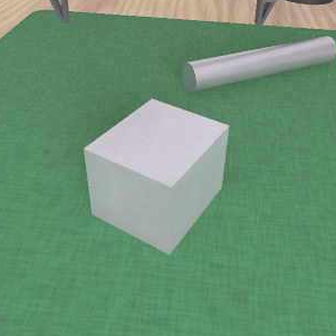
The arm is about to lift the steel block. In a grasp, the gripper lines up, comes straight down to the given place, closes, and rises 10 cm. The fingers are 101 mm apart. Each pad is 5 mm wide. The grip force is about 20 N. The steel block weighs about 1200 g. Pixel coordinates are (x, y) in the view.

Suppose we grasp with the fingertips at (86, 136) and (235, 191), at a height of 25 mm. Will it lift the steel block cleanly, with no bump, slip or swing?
Yes
